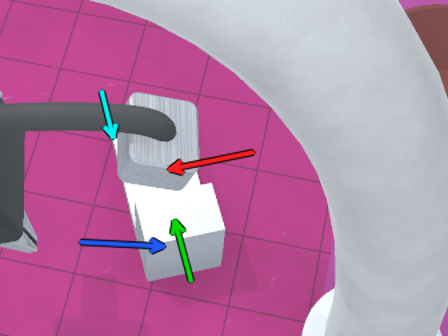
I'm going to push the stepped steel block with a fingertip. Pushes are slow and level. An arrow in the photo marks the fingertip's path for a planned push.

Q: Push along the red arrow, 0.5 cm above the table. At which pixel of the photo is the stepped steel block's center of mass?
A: (171, 211)

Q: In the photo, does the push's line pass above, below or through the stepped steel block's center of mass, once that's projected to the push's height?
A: Above it

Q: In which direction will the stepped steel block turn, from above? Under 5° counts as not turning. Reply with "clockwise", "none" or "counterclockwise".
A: counterclockwise
